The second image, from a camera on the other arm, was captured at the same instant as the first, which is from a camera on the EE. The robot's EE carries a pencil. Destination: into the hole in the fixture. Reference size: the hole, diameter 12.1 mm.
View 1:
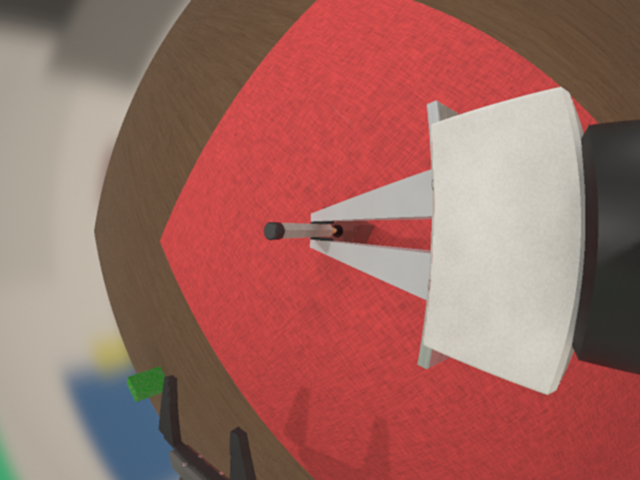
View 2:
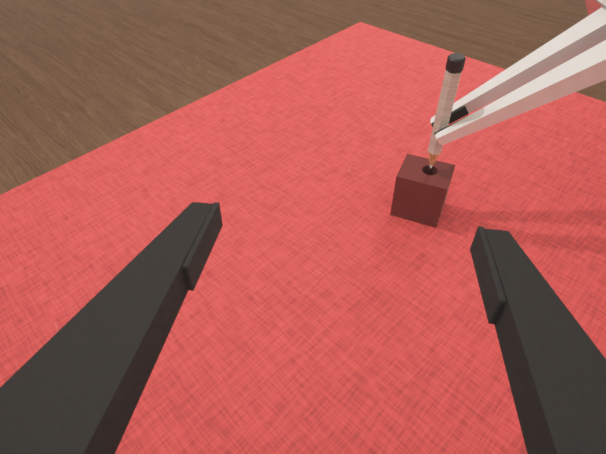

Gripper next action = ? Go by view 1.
It's lined up and straight, so guide it straight in.
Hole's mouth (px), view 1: (337, 231)
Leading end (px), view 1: (336, 230)
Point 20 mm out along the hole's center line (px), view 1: (326, 230)
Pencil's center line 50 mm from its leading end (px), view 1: (305, 230)
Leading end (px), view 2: (430, 168)
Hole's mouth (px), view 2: (429, 170)
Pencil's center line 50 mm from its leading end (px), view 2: (443, 111)
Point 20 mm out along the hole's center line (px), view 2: (434, 149)
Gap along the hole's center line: 2 mm
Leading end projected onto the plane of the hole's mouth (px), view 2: (430, 169)
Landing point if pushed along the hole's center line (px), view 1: (337, 230)
